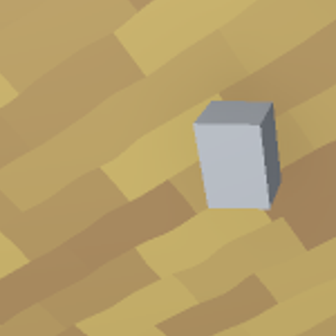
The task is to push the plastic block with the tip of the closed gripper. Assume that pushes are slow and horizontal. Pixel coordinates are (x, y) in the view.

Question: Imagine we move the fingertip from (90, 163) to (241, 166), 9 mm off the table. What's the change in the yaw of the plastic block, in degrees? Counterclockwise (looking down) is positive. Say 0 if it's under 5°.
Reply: 33
